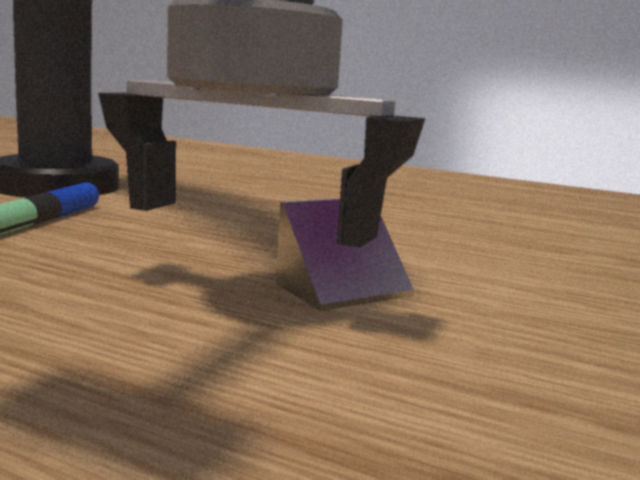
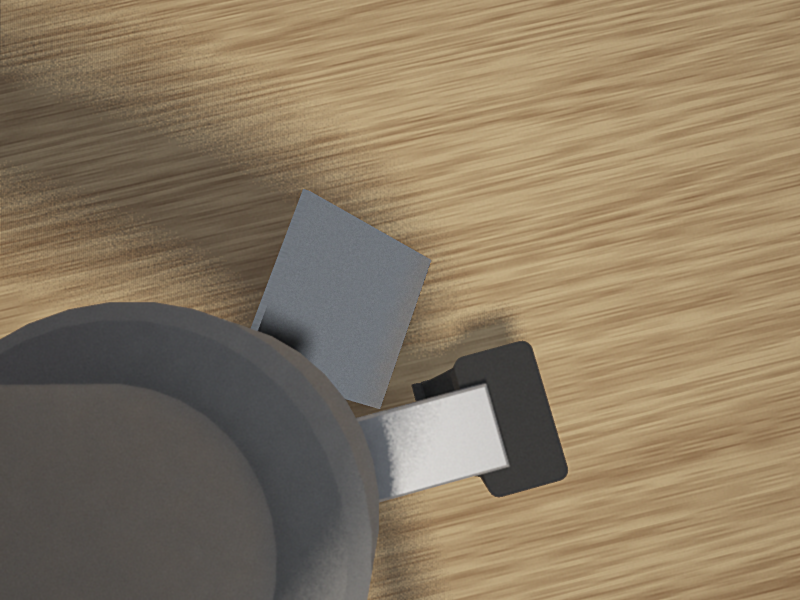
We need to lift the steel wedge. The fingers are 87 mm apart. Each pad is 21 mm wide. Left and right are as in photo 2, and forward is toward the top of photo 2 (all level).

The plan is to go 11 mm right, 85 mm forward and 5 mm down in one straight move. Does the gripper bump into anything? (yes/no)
no
